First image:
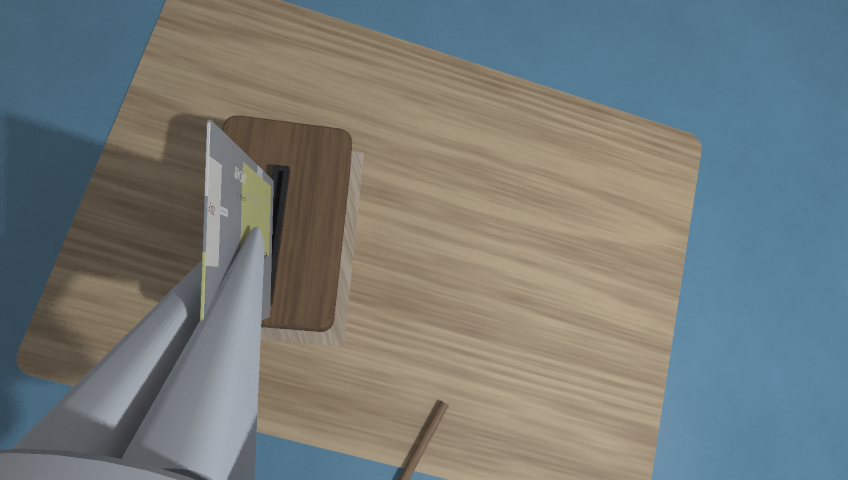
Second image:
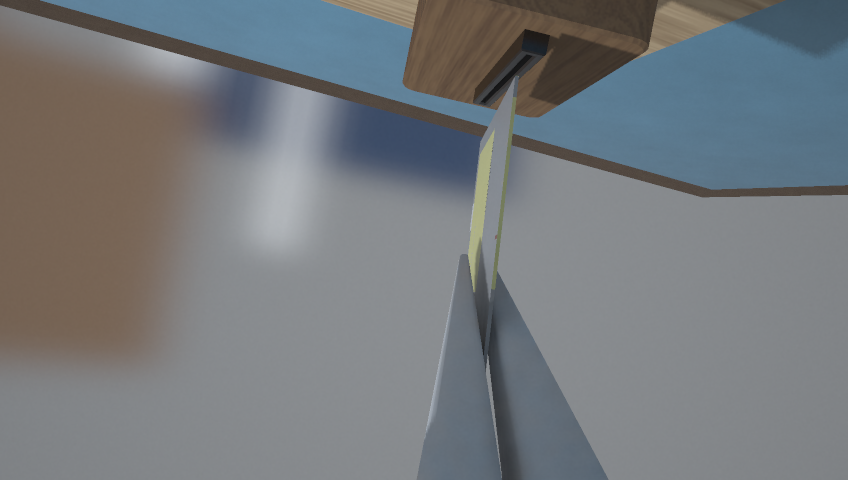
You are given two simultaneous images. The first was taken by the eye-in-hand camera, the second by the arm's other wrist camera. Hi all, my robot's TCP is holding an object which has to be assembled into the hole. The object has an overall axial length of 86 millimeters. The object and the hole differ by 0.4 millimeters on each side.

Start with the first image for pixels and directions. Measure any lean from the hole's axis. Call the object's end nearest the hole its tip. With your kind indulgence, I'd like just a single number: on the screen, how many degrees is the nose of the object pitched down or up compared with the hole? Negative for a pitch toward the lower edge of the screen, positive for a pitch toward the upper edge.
+7°

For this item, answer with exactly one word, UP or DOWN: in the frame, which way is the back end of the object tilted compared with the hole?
DOWN

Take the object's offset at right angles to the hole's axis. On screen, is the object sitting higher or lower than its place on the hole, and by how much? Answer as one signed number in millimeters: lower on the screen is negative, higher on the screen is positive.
-8.7 mm

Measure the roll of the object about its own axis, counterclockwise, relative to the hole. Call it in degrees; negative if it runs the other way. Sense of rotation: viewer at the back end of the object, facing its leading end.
+5

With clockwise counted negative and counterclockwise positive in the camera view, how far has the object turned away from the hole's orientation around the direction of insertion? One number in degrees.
+5°
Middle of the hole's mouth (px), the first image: (272, 232)
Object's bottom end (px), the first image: (270, 248)
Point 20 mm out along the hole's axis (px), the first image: (266, 222)
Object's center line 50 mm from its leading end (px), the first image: (240, 239)
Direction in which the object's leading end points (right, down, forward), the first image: [-0.09, 0.07, 0.99]
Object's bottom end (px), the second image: (496, 113)
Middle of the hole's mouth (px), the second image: (502, 83)
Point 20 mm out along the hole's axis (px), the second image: (490, 148)
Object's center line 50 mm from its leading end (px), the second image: (476, 285)
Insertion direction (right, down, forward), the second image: [0.19, -0.98, 0.00]
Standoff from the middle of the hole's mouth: 11.6 mm
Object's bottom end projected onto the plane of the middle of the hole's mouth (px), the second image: (504, 74)
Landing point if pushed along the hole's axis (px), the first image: (274, 253)
